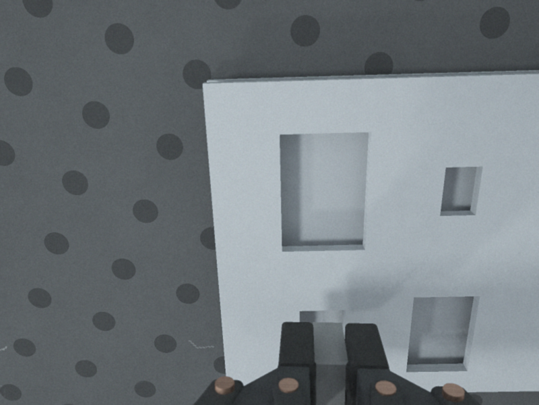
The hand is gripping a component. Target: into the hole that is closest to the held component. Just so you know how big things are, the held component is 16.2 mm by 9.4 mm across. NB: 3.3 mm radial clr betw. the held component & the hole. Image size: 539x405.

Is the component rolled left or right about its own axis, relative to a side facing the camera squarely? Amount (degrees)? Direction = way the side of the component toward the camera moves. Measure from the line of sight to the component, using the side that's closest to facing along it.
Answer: right, 5.1 degrees
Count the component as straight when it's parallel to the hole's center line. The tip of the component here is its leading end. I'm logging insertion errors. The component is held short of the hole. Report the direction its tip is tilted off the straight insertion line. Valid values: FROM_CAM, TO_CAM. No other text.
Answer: FROM_CAM
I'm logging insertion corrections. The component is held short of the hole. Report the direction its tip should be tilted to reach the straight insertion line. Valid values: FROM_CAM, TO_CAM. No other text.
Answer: TO_CAM
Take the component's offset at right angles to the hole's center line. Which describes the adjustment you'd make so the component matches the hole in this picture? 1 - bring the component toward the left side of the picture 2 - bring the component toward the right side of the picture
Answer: 1
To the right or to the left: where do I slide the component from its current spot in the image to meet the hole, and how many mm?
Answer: To the left, 1 mm
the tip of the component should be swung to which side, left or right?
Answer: left
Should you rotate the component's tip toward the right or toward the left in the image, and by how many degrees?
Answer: Toward the left, 2.8°
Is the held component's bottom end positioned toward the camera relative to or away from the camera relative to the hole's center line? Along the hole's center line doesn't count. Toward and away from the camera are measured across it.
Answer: toward
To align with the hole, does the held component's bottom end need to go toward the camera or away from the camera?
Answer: away
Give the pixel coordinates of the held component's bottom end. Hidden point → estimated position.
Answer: (326, 343)
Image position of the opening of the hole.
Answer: (321, 337)
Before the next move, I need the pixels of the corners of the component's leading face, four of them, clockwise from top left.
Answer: (314, 322), (339, 323), (338, 363), (314, 362)
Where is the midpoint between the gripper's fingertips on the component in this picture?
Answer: (328, 357)
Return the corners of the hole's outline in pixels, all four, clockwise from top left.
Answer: (299, 311), (345, 310), (343, 363), (299, 364)
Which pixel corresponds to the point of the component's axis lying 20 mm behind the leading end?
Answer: (330, 383)
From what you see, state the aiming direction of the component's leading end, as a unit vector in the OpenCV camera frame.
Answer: [0.07, -0.27, 0.96]
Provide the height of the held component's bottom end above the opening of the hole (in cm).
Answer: 0.9 cm
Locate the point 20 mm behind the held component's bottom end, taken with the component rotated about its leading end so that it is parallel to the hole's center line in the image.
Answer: (334, 389)
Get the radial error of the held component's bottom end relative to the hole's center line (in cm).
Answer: 0.5 cm
